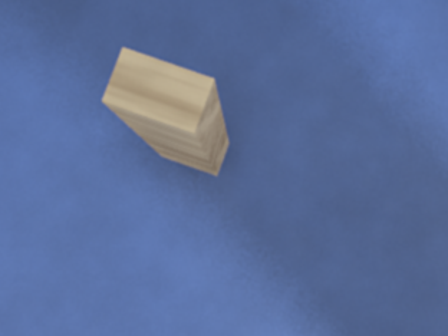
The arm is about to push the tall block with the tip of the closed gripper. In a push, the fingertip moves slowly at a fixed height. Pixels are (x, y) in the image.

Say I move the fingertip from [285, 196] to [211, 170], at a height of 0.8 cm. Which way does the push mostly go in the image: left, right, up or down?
left

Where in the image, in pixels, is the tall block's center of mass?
[181, 127]

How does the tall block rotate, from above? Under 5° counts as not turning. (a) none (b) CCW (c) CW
c
